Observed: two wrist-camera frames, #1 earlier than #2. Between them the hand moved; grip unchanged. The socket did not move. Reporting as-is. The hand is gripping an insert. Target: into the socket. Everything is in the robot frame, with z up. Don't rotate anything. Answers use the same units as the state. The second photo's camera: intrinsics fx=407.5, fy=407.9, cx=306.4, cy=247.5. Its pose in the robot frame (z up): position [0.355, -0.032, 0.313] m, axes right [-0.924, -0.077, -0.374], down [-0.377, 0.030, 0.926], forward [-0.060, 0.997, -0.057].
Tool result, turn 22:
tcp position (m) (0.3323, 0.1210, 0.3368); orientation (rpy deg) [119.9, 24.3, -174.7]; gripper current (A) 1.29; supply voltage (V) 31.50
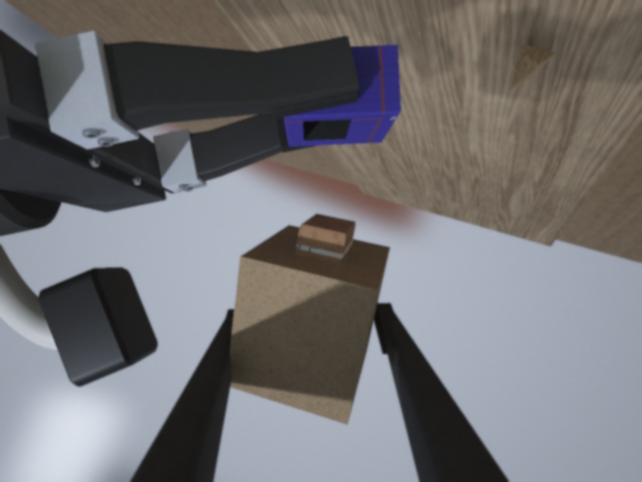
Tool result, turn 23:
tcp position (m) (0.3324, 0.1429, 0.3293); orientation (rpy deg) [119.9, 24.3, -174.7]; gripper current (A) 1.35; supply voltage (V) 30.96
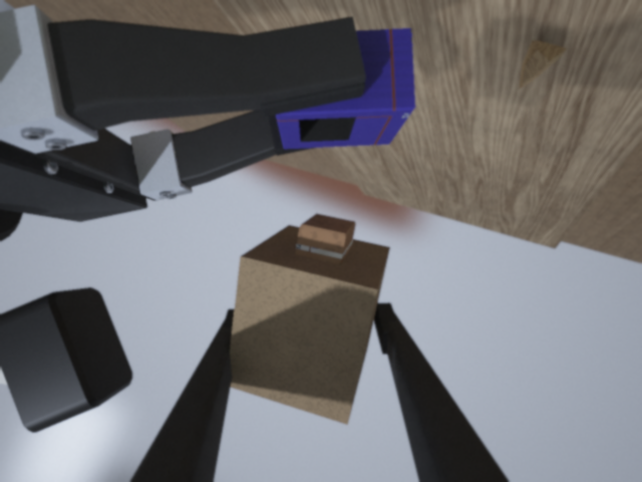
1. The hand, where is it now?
(0.3324, 0.1429, 0.3293)
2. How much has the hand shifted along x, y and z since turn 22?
(0.0001, 0.0219, -0.0075)
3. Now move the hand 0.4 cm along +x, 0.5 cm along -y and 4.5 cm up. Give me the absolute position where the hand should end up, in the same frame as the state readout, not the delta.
(0.3364, 0.1379, 0.3743)
